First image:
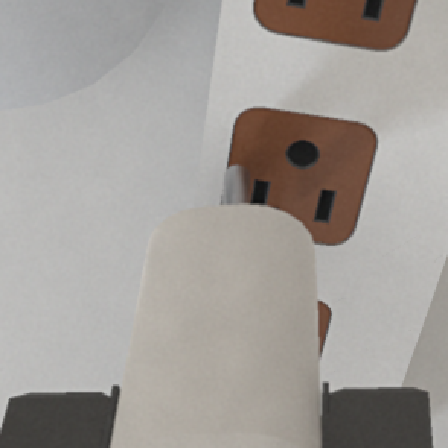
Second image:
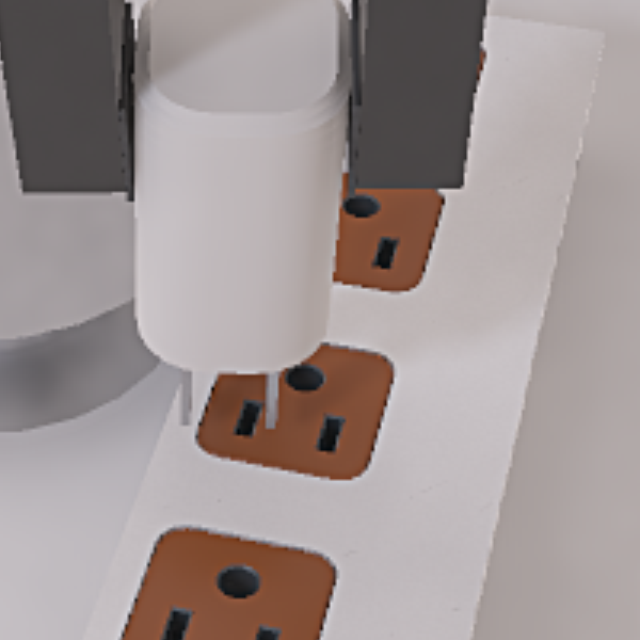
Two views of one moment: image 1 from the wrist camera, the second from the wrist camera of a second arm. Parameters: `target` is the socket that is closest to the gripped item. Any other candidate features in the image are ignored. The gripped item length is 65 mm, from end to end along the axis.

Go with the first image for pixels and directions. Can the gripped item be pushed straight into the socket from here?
Not yet. Swing the gripped item's tail end 4.5 deg nearer to the camera, pivoting on its tip. Roll it 12.9 deg clockwise, as seen from its tail end. Move the gripped item 10 mm to the right and 2 mm nearer to the camera. Then guide it straight in.
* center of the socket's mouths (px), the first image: (297, 180)
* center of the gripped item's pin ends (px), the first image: (240, 198)
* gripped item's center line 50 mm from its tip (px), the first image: (224, 423)
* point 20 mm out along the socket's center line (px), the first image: (297, 246)
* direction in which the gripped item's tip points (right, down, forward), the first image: [-0.06, -0.64, 0.77]
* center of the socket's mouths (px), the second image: (296, 402)
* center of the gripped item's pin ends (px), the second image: (228, 387)
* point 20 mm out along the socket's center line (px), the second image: (305, 303)
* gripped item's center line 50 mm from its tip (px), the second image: (239, 132)
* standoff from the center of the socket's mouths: 4 mm
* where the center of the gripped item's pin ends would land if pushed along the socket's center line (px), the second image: (228, 405)
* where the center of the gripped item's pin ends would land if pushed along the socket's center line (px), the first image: (241, 186)
